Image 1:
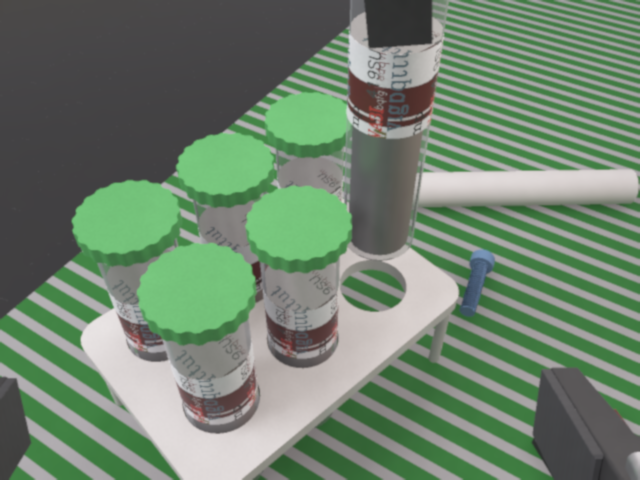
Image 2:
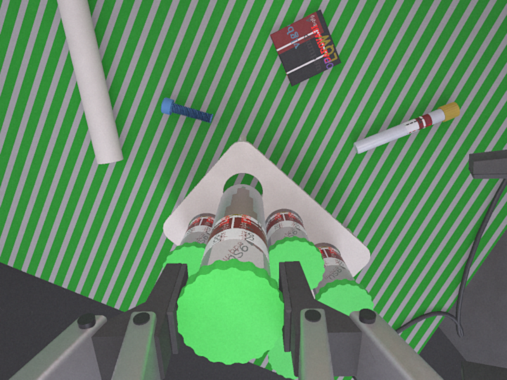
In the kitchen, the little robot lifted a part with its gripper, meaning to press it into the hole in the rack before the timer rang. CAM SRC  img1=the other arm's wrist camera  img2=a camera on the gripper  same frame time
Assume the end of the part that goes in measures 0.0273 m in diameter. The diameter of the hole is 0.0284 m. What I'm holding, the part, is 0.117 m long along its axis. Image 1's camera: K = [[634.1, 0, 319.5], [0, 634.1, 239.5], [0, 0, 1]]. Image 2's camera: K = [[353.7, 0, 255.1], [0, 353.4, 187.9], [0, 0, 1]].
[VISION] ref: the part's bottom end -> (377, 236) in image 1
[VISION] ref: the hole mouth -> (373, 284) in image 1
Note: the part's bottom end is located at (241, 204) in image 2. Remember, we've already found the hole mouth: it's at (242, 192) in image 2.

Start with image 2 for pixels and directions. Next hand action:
It's lined up and straight, so guide it straight in.
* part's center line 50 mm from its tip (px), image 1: (387, 132)
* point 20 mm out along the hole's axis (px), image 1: (376, 253)
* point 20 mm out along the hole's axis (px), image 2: (242, 200)
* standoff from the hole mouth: 29.7 mm
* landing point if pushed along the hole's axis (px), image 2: (242, 192)
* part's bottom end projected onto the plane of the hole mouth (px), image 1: (372, 284)
